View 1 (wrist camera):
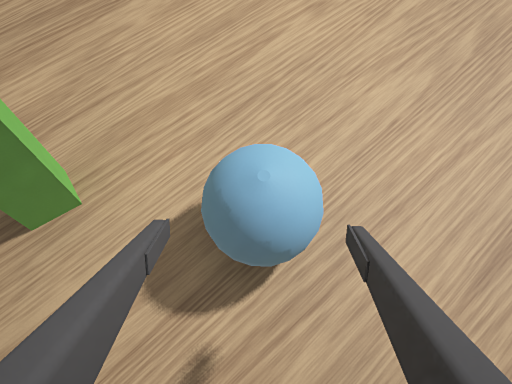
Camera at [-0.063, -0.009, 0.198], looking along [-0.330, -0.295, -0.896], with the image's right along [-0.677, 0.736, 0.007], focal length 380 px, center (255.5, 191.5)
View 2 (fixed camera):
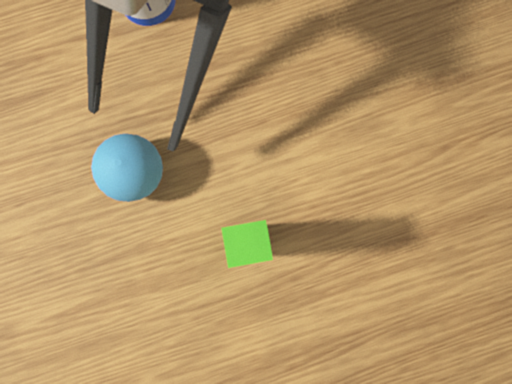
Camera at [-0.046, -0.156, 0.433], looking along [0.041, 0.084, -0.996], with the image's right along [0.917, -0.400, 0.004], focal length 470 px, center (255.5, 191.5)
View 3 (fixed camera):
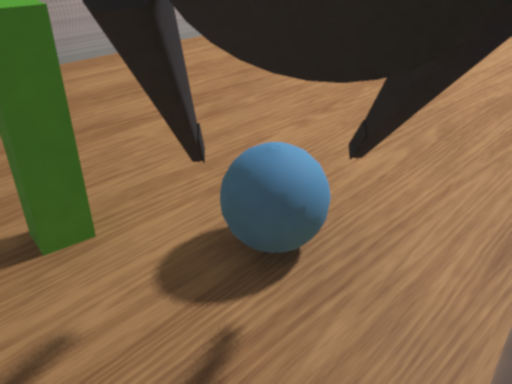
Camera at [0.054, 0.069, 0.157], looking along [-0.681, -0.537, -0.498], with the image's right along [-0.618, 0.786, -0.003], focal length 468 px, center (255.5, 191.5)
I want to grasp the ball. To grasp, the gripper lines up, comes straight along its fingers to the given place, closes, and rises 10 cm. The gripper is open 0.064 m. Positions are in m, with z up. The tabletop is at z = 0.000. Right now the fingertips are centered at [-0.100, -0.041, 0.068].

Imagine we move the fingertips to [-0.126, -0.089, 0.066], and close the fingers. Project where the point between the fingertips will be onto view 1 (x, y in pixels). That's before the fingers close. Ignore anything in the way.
[216, 119]

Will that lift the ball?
No

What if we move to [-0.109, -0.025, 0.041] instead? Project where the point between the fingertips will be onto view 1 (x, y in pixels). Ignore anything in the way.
[298, 262]

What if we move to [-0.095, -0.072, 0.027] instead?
[201, 227]

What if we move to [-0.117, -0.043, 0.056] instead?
[281, 208]

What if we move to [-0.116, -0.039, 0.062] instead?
[288, 210]

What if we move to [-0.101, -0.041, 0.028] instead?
[259, 259]

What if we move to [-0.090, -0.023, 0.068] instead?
[276, 284]
